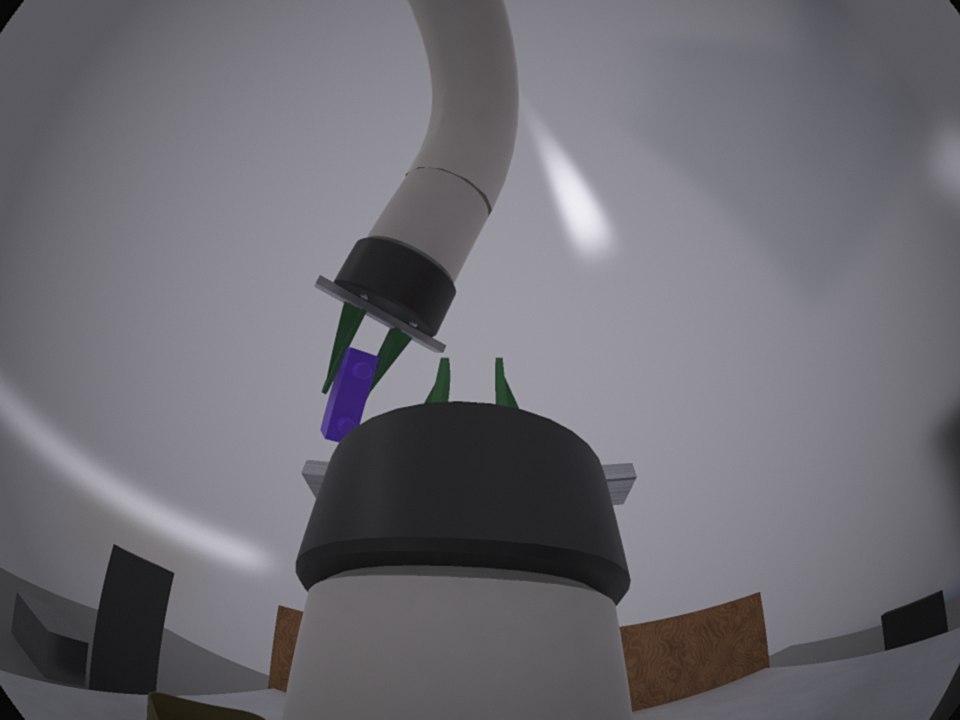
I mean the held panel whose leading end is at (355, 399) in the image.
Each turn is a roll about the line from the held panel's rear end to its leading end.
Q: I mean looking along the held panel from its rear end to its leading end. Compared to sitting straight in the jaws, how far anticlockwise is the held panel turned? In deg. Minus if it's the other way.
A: -8
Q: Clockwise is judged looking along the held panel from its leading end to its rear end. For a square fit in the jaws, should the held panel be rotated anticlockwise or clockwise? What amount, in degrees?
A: clockwise, 8°
